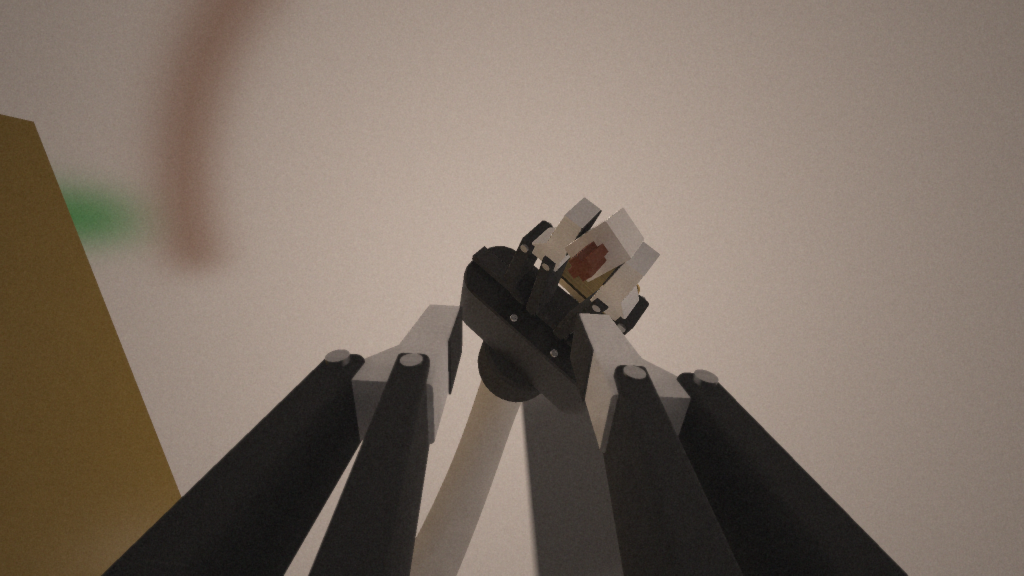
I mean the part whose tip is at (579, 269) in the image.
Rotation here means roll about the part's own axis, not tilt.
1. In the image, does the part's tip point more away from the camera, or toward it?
Toward
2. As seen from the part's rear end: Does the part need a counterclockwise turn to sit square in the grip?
No
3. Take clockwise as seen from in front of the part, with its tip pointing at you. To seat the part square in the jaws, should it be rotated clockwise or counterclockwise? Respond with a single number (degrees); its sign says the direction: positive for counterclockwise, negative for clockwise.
19
